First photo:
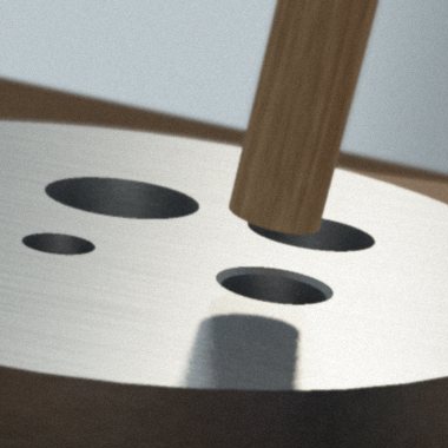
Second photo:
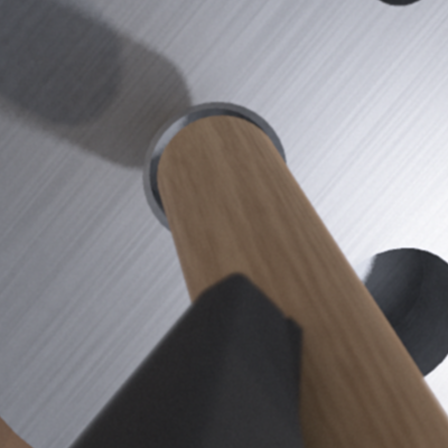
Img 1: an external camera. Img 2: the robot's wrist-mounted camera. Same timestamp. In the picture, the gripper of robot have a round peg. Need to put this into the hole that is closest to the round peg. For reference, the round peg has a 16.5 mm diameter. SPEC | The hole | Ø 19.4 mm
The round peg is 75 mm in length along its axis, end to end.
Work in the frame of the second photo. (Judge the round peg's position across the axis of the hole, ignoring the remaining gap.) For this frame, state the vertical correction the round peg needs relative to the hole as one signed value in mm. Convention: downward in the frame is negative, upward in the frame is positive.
-4.1 mm
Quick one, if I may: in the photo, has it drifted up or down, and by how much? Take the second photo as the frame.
Up, 4.1 mm
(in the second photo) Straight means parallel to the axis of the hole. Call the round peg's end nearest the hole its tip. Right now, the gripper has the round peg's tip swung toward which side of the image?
Right
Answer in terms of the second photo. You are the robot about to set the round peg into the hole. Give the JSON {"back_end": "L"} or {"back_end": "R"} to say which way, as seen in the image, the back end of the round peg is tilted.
{"back_end": "L"}
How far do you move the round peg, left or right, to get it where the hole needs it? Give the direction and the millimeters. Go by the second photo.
2.4 mm right
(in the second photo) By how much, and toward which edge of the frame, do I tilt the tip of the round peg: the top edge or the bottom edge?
4° toward the bottom edge
